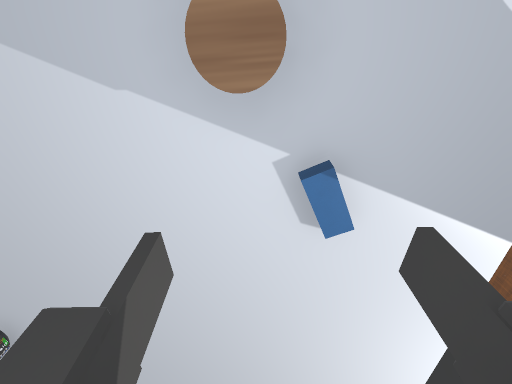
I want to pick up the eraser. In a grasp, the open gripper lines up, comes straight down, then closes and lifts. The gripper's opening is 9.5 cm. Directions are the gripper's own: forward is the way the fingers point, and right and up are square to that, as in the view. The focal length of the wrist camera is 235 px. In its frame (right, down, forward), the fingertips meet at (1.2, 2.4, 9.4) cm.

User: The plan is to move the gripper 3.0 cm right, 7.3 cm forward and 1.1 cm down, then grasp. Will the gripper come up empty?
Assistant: No

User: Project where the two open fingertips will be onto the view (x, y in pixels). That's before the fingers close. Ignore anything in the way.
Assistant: (249, 186) and (388, 183)

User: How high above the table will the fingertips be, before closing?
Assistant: 0.7 cm
